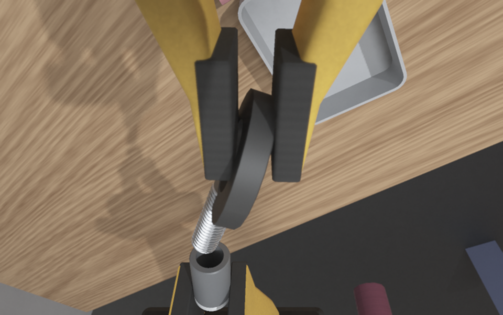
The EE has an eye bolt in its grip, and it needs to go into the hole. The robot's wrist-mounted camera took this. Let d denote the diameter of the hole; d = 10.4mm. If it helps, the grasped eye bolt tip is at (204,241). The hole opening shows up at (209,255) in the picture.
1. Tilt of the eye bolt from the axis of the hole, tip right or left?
Left
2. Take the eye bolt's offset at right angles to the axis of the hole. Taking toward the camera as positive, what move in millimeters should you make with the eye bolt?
1.5 mm
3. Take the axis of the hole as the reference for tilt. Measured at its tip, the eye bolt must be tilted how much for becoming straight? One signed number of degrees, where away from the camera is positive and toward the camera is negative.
-9°
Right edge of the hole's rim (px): (223,254)
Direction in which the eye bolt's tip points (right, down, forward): [-0.33, 0.70, 0.63]
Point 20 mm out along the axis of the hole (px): (206,218)
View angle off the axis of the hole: 37°
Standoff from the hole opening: 6.5 mm
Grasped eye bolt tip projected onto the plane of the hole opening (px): (205,253)
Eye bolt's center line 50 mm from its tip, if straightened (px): (193,119)
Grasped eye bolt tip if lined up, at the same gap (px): (208,244)
